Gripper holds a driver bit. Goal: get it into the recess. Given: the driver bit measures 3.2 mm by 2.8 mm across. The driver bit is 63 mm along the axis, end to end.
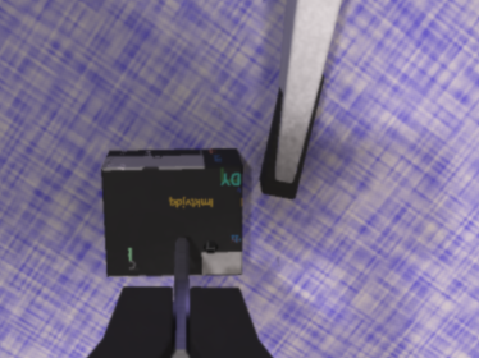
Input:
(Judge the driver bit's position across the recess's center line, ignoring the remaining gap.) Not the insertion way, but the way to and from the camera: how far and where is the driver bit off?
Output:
3.8 mm too close to the camera
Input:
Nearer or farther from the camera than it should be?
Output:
nearer
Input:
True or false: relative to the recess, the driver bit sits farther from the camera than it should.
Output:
False
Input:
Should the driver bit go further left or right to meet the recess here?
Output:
right
